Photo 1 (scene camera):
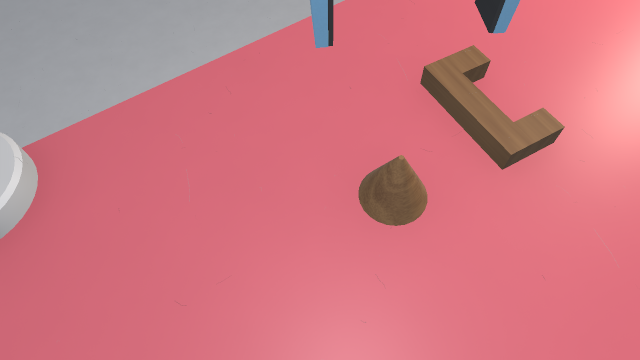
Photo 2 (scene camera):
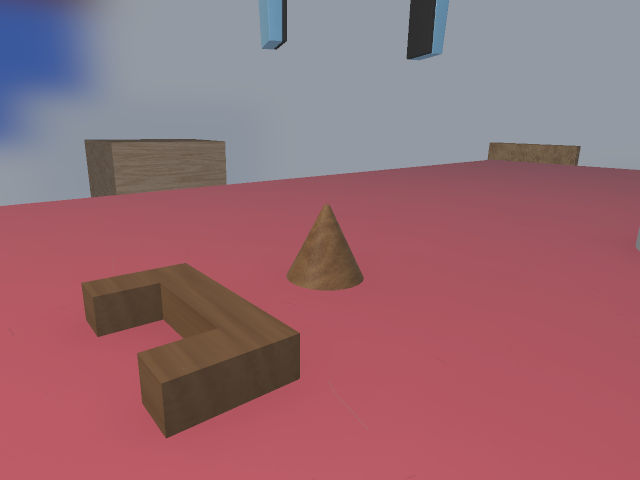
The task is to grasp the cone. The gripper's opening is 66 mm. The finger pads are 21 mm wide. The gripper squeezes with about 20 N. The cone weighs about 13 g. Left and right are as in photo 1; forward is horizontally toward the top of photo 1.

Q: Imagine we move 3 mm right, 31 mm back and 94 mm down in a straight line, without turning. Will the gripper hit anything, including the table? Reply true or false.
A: false
